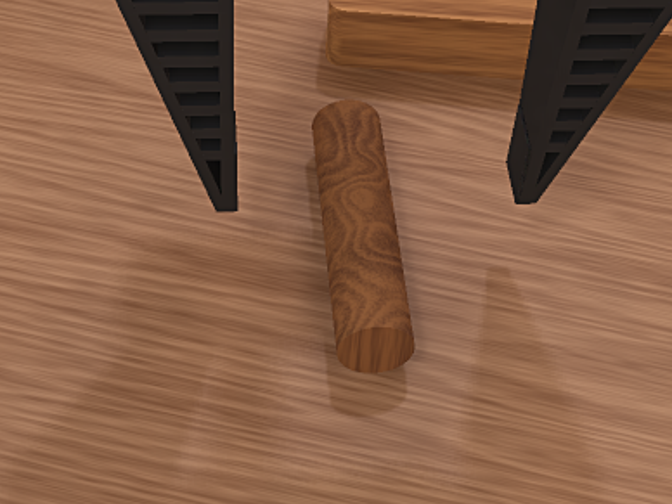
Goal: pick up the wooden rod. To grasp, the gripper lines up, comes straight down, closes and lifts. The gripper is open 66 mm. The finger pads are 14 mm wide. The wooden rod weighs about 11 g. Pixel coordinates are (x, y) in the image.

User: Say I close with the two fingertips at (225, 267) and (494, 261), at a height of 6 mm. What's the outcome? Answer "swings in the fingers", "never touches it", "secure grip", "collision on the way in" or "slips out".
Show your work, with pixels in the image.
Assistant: Way in: clear.
The fingers overlap it by 12 mm from their tips.
Width at the pads: 17 mm
Once gripped, the pads press on it head-on.
Weight: about 11 g
Center of mass: (359, 230), 8 mm horizontally from the middle of where it's gripped
The pads can hold that.
Answer: secure grip
